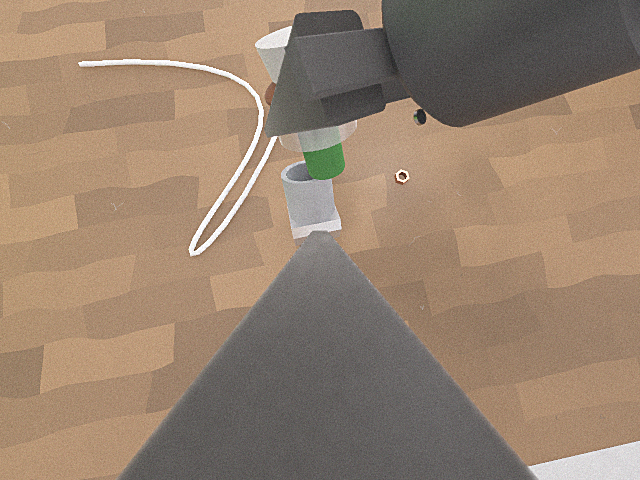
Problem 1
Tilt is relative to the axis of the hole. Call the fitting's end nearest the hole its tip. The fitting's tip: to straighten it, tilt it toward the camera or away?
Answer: Toward, by 5°.

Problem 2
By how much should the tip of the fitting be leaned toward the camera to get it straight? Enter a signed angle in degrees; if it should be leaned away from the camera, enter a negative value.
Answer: 5°

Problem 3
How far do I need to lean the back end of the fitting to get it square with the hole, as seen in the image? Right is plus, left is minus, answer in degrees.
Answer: 6°

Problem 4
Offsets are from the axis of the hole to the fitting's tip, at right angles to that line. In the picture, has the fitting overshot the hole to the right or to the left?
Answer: It has overshot to the right.

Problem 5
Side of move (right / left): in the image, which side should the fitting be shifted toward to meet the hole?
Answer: Left

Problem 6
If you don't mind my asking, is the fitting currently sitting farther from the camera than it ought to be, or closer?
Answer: closer

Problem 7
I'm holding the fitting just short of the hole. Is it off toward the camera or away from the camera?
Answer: It's off toward the camera.

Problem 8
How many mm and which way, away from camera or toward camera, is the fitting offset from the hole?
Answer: 13 mm toward the camera.
